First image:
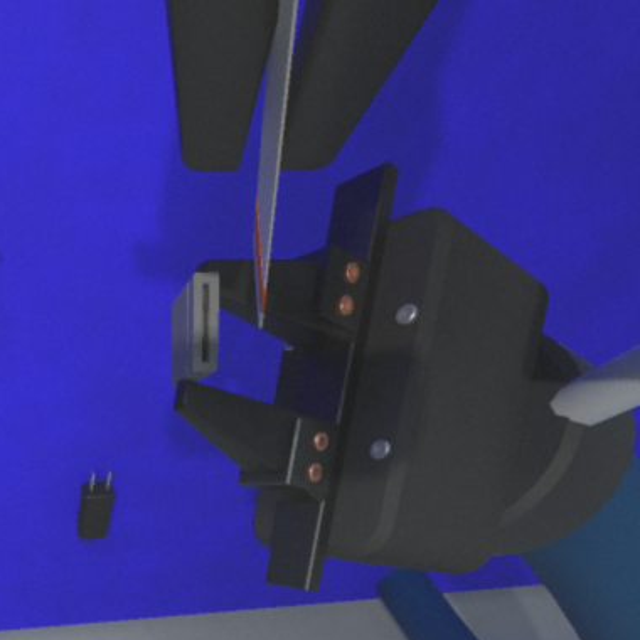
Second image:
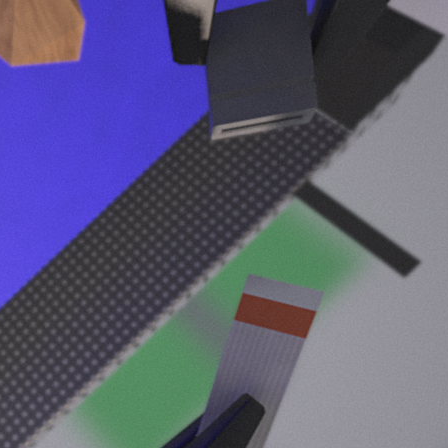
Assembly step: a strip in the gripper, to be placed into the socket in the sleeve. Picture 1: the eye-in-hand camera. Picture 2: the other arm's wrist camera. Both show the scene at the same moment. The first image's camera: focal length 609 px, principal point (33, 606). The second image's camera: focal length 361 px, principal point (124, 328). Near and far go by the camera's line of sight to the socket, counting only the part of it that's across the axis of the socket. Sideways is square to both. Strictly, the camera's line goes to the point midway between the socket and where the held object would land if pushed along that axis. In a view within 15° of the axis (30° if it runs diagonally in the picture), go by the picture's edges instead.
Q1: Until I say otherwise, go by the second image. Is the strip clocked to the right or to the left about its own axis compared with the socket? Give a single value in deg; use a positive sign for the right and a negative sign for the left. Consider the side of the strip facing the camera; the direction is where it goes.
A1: -2

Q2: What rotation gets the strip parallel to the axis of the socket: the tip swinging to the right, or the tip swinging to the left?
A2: Left

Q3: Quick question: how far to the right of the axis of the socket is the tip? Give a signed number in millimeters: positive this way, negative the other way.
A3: 1.6

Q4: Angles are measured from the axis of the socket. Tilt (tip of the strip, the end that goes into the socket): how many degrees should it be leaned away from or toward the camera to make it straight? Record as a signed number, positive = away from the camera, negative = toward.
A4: 11°

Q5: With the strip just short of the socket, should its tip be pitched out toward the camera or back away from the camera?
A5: Back away from the camera
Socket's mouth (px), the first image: (205, 322)
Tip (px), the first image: (257, 285)
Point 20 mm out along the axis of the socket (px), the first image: (234, 296)
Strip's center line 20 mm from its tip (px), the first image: (266, 189)
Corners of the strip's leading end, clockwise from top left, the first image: (253, 245), (256, 245), (262, 326), (258, 327)
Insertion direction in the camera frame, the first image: [0.02, -0.21, 0.98]
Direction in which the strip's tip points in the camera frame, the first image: [0.29, 0.13, 0.95]
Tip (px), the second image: (285, 282)
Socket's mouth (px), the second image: (261, 124)
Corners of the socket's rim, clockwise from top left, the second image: (222, 130), (303, 115), (301, 119), (221, 133)
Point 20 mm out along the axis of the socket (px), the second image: (270, 222)
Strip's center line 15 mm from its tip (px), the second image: (261, 350)
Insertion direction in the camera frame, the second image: [-0.09, -1.00, 0.02]
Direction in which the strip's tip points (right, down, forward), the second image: [0.21, -0.93, -0.30]
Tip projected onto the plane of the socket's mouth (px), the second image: (270, 122)
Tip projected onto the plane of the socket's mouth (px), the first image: (205, 331)

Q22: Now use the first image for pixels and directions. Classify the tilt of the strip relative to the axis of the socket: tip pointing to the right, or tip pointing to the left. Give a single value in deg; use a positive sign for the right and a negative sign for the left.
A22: 16

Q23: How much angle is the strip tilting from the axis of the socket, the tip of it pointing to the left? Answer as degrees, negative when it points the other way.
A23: -16

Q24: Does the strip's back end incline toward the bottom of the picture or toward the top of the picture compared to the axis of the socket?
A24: Up

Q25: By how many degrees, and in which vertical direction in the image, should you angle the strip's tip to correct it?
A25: 19° up
